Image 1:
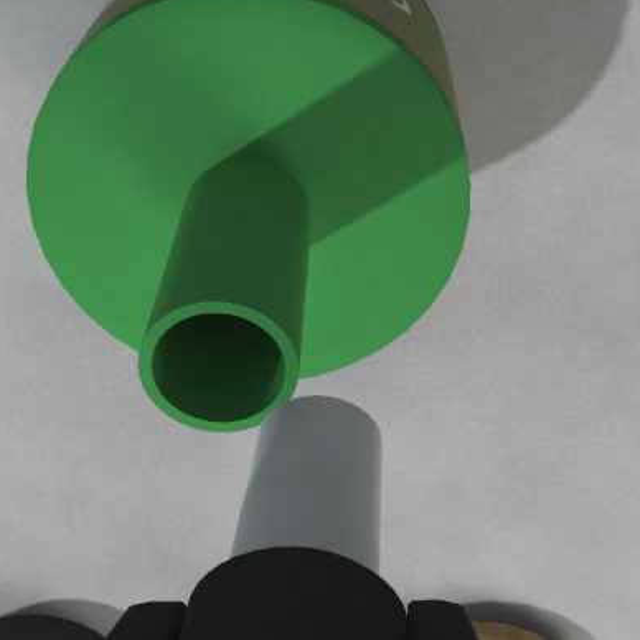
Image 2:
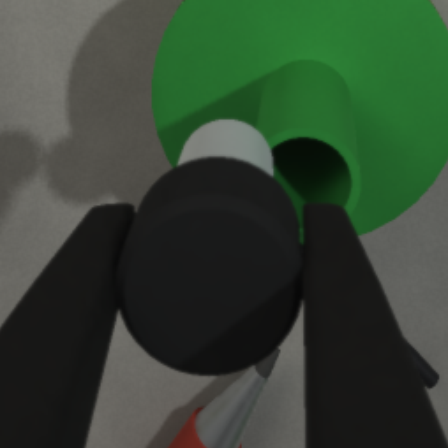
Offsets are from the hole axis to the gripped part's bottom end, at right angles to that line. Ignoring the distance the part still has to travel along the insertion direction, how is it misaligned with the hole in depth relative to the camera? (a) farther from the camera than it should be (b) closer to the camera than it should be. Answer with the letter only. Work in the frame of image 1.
a
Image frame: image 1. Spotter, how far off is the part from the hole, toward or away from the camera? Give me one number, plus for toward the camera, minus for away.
-3.4 mm
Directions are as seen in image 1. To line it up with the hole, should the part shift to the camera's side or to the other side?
the camera's side
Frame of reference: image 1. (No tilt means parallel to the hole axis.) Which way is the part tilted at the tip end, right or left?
Right
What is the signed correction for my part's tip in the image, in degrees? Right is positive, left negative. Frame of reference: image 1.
-3°
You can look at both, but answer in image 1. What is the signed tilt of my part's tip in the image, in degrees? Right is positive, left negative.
3°
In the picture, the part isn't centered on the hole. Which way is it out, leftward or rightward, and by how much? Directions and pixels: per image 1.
Rightward, 10.7 mm
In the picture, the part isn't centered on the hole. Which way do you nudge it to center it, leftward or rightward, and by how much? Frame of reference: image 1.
Leftward, 10.7 mm
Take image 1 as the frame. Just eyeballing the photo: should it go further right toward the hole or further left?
It should go further left.
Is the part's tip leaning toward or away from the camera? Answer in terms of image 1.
It's leaning toward the camera.
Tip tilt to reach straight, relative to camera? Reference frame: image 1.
3° away from the camera.
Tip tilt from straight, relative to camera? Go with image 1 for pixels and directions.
3° toward the camera.
